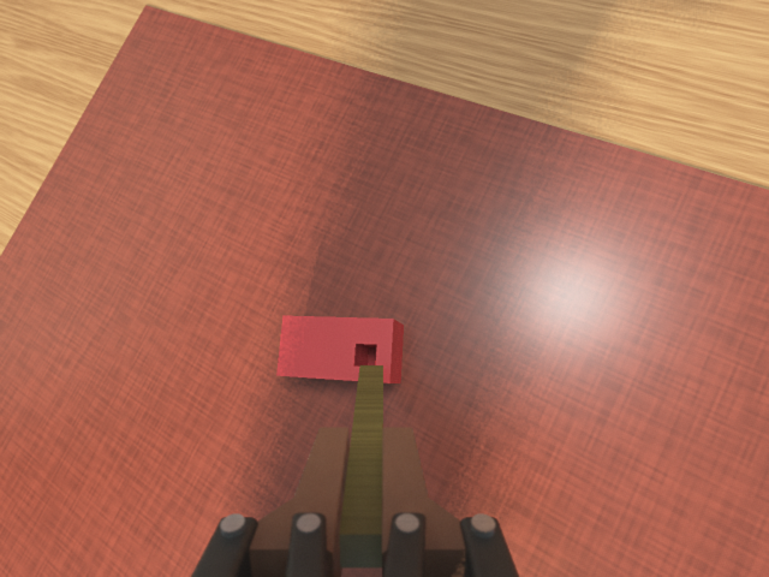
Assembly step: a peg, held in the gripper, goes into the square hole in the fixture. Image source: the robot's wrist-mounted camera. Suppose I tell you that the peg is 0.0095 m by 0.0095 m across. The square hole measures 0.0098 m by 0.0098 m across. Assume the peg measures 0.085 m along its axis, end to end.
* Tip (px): [371, 375]
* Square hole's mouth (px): [365, 355]
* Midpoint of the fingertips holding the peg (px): [366, 459]
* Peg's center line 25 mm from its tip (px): [369, 408]
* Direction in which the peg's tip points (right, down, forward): [0.00, -0.27, 0.96]
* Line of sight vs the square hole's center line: 17°
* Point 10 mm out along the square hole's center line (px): [358, 353]
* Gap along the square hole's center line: 9.5 mm
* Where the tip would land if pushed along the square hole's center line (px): [377, 376]

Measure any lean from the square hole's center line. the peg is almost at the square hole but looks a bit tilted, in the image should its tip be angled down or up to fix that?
its tip should be angled down.

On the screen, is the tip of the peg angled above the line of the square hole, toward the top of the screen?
Yes

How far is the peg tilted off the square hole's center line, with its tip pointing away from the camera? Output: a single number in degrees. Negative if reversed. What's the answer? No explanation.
18

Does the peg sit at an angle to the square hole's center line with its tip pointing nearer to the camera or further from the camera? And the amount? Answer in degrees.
18° further

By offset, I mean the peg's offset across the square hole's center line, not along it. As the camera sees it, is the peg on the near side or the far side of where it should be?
the near side

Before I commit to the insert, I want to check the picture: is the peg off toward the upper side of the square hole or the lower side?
It's off toward the lower side in the picture.

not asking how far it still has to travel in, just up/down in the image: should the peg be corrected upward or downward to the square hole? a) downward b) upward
b
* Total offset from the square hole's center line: 10.7 mm
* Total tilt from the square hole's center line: 31°
